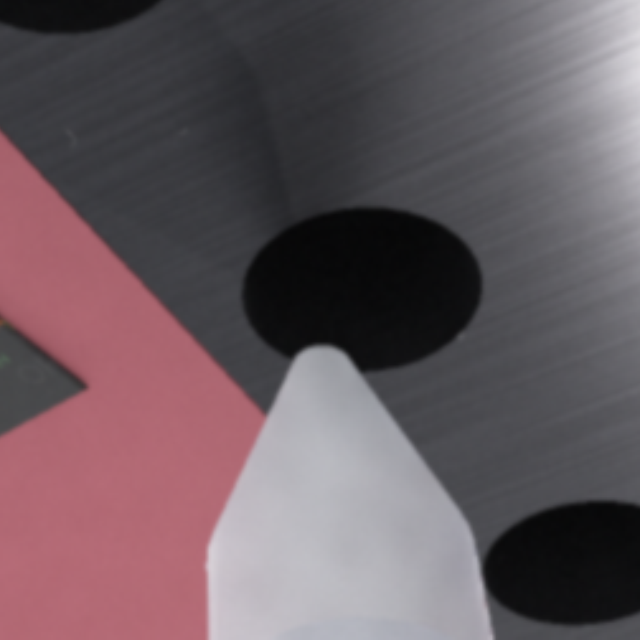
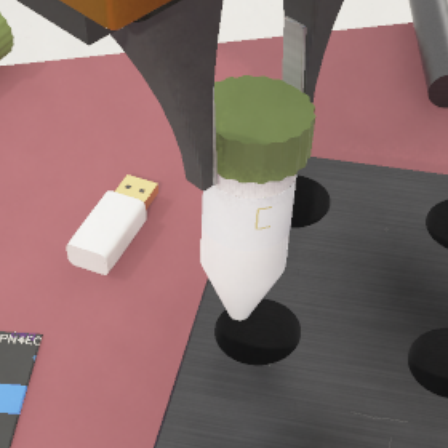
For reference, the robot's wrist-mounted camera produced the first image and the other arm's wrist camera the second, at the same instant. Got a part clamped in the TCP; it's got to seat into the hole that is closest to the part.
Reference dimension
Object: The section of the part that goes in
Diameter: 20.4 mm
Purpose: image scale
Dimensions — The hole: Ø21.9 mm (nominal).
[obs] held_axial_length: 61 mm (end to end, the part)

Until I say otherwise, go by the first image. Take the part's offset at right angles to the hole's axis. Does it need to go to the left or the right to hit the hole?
right
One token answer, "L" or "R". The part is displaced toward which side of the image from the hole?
L
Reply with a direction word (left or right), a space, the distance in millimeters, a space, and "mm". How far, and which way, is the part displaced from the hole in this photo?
left 4.3 mm
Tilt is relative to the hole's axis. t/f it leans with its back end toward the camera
true
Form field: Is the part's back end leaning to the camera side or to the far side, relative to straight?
The back end leans 6° to the camera side.
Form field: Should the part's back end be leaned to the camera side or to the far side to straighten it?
The back end should be leaned 6° to the far side.
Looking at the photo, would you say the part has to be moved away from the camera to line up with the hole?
No
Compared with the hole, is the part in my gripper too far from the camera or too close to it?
It's too far from the camera.
